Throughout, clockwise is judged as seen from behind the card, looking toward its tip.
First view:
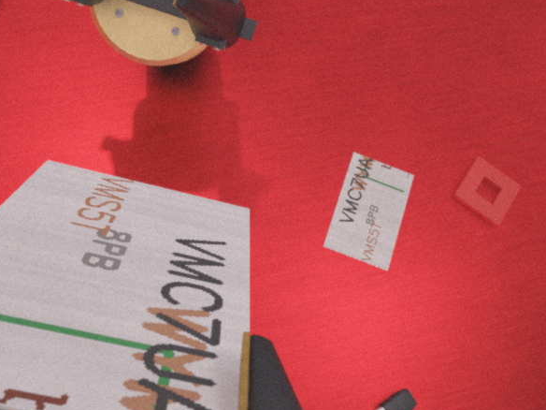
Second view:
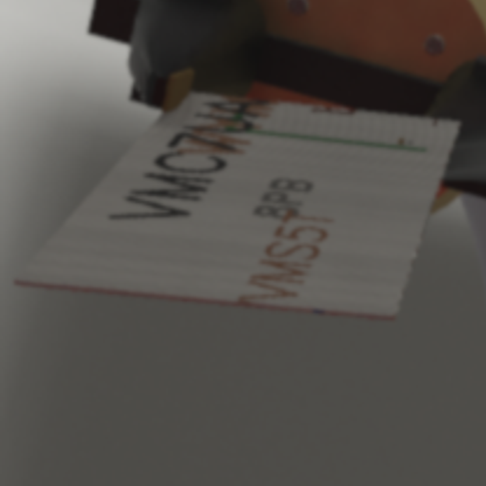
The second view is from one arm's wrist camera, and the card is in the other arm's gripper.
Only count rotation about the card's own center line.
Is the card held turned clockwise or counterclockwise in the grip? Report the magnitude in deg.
10° clockwise
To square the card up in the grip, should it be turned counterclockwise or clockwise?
Counterclockwise
